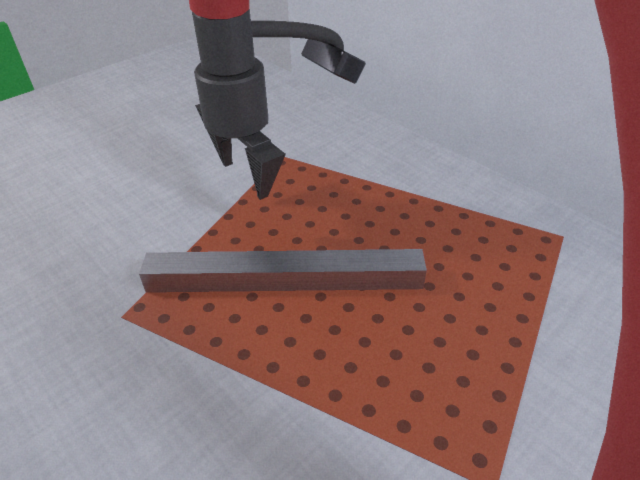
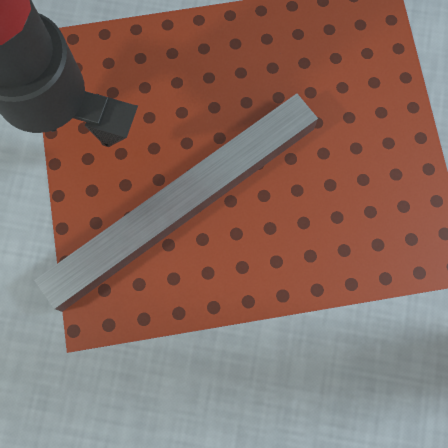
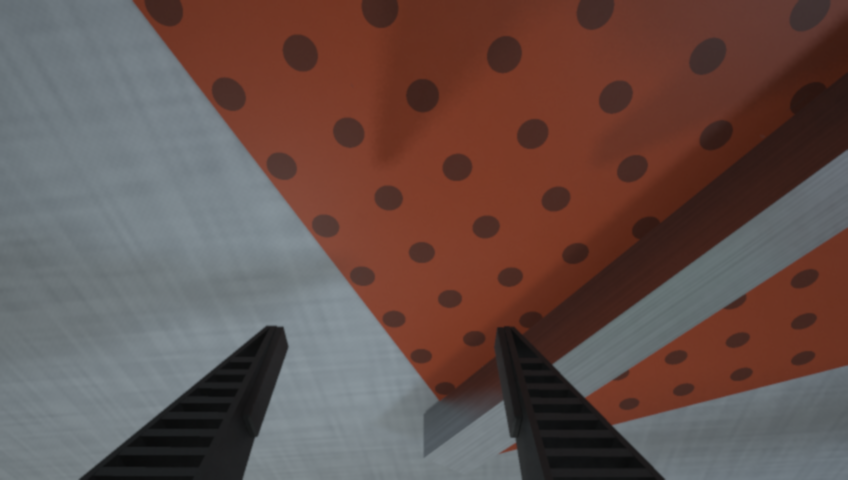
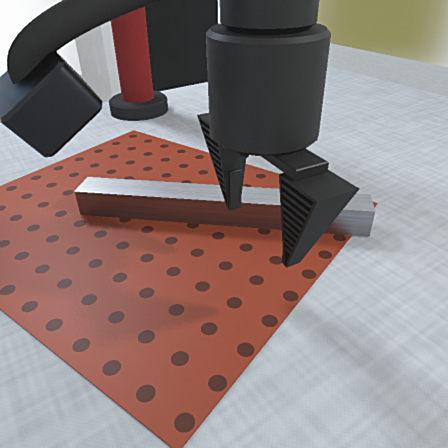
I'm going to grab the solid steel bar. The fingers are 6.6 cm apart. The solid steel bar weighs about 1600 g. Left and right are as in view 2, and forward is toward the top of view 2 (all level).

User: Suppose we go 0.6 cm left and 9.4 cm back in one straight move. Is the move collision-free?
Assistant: Yes.
